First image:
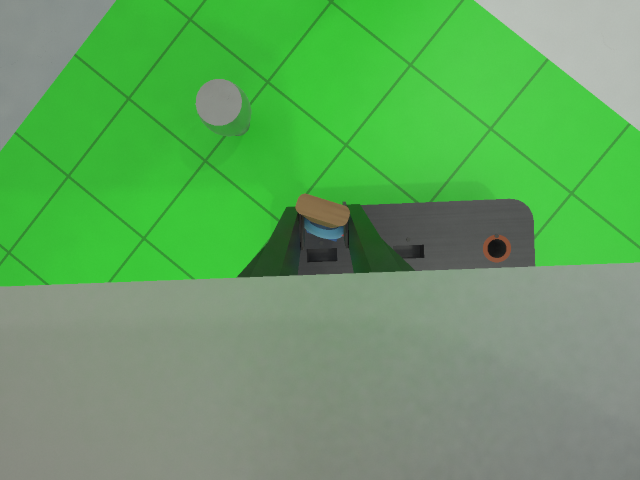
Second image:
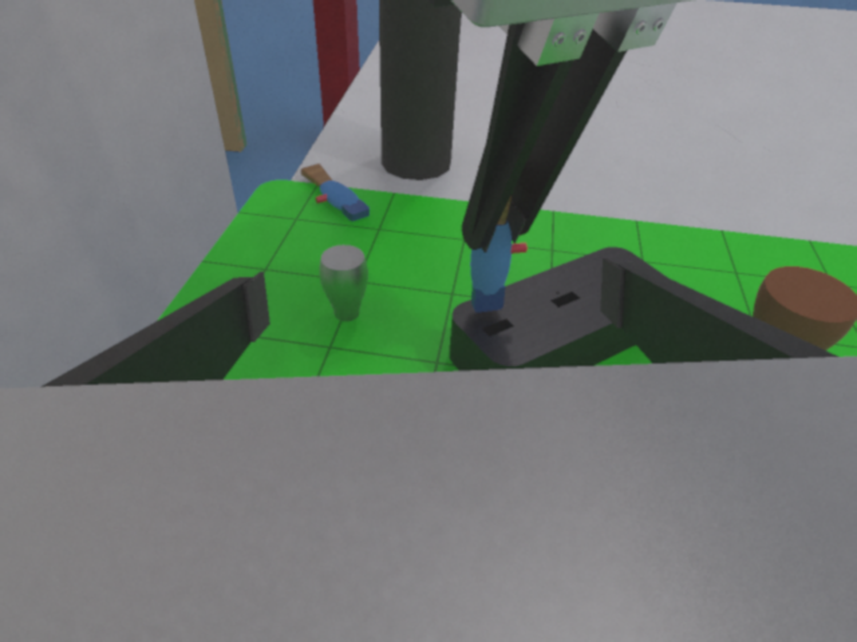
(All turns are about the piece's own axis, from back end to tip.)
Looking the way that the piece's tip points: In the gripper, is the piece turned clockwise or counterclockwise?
clockwise
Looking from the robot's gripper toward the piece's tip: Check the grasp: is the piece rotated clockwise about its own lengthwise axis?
yes
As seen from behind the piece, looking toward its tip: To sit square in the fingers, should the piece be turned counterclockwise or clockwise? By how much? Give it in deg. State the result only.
counterclockwise, 20°
